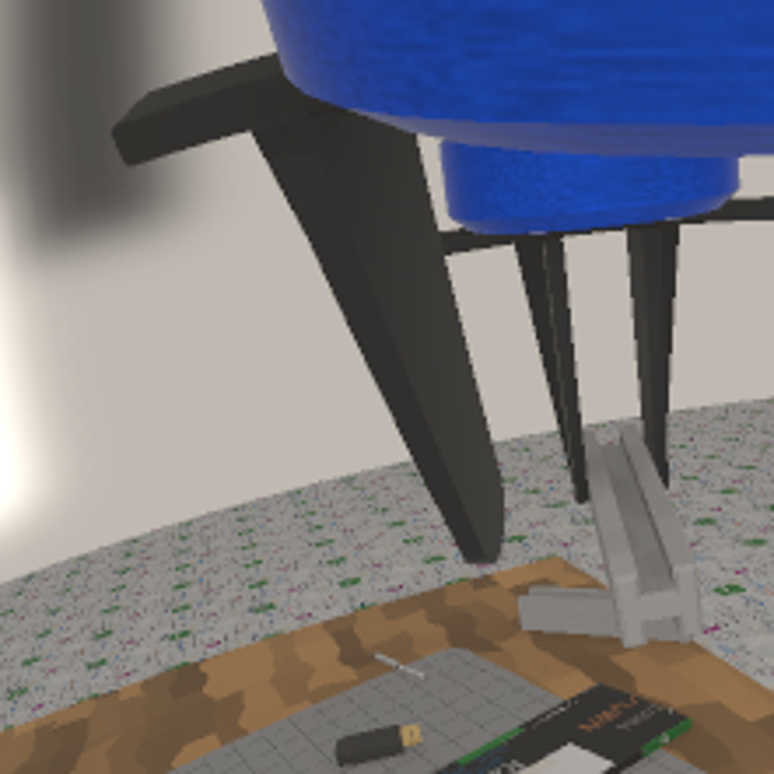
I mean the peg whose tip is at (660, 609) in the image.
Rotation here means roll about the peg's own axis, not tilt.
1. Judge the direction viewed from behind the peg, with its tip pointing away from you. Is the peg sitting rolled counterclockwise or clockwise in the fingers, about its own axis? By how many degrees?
clockwise, 1.8°
